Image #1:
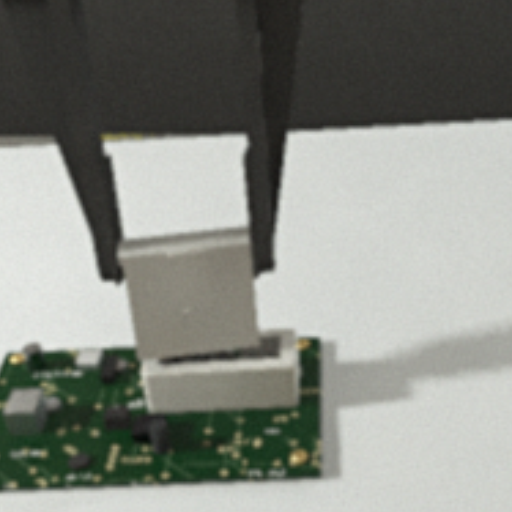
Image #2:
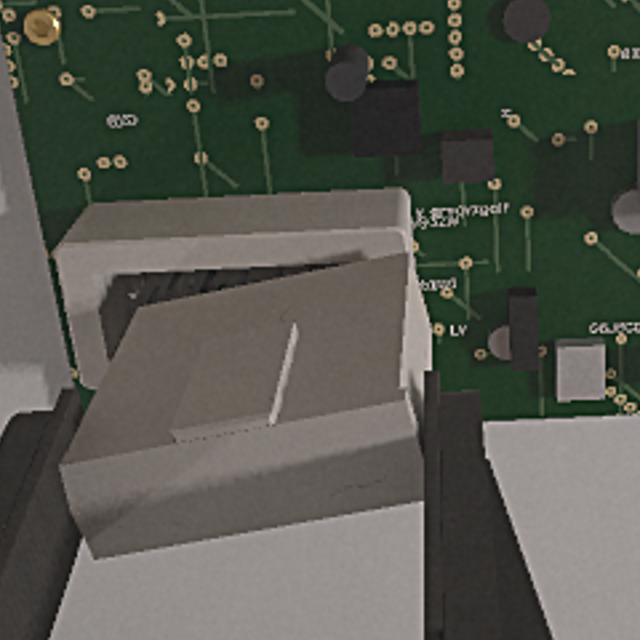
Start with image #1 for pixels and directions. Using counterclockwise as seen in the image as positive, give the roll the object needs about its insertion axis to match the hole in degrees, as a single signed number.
-10.4

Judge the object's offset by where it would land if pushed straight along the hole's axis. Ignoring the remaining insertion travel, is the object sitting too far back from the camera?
Yes.

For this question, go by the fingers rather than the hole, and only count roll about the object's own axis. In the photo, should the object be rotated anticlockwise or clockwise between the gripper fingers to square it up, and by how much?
It should be rotated 10.4° clockwise between the fingers.

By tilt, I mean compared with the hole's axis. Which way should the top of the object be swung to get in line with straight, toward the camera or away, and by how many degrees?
Toward the camera, 3.0°

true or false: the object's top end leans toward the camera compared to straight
false

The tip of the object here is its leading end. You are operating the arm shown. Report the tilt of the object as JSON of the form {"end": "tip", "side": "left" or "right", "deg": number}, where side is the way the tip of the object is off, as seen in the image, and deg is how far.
{"end": "tip", "side": "left", "deg": 1.7}

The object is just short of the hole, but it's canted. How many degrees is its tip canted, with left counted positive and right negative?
+1.7°

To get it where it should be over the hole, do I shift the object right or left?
right
